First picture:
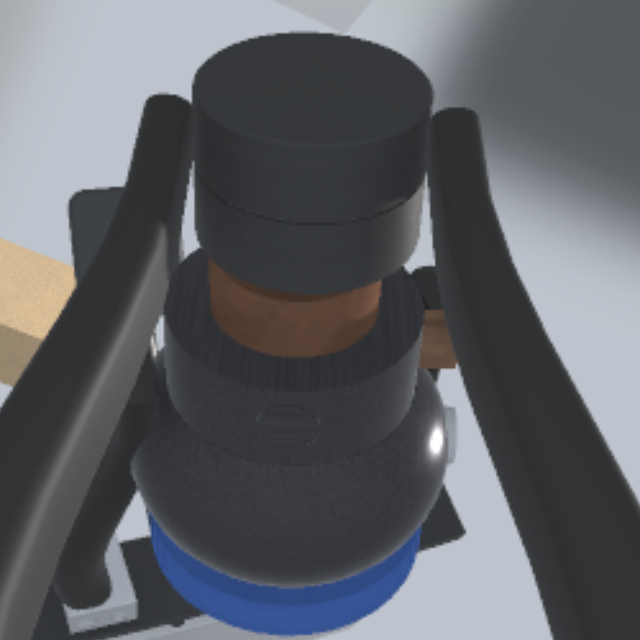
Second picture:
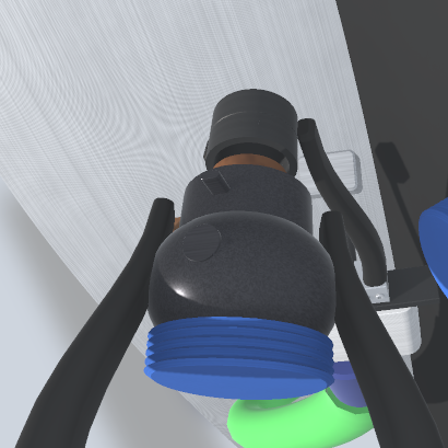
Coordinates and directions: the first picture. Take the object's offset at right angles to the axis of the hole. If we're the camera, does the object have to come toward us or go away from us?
toward us
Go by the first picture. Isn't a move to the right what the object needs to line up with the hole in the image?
Yes
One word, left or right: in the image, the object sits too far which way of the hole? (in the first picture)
left
